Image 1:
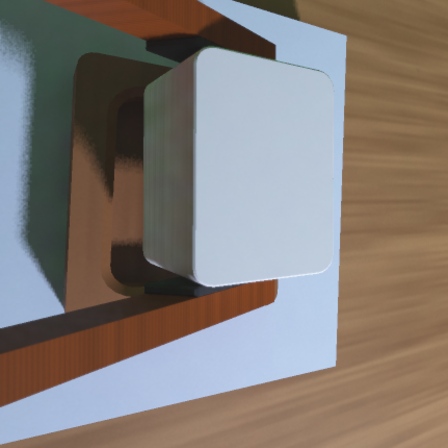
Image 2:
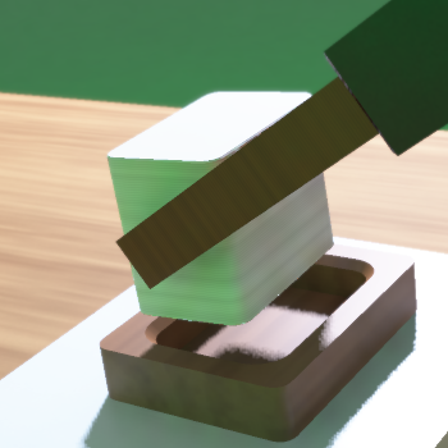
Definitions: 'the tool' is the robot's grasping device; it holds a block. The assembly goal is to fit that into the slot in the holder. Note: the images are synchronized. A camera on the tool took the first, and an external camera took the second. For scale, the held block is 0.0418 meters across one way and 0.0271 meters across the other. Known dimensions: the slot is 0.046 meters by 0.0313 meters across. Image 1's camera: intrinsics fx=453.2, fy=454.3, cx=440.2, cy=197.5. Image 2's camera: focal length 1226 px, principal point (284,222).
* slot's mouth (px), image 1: (190,193)
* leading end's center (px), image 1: (208,175)
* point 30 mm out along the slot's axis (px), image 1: (227,192)
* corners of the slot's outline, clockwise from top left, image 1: (119,90), (256,112), (250,279), (110,290)
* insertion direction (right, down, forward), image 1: [-0.66, 0.00, 0.75]
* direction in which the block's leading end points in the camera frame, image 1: [-0.71, -0.01, 0.71]
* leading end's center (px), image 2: (240,276)
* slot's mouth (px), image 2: (263,299)
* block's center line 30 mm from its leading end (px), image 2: (216,145)
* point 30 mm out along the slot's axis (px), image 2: (247,173)
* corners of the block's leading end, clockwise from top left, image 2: (133,314), (237,233), (339,241), (244,328)
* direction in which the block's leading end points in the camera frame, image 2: [0.15, 0.92, 0.37]
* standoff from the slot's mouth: 7.5 mm
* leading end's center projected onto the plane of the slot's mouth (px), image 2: (244,307)
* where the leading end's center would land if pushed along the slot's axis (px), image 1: (200,176)

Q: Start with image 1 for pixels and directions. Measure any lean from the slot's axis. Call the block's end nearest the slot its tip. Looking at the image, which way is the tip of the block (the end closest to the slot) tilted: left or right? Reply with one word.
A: left

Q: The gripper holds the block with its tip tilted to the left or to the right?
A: The tip is tilted to the left.

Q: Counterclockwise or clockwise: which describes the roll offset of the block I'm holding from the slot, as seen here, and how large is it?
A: Counterclockwise, 2°.

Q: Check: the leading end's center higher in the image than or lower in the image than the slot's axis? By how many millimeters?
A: higher, 4.4 mm

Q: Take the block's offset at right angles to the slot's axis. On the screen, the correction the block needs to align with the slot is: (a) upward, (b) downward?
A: (b) downward

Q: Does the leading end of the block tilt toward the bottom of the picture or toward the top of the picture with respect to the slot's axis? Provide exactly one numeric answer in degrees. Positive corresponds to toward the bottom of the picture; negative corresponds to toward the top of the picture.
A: 0

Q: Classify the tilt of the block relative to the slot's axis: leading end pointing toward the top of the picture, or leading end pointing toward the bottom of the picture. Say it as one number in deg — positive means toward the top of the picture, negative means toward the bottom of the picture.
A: 0

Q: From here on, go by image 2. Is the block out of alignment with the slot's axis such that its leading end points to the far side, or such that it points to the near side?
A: near side

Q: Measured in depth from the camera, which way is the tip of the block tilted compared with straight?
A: Toward the camera
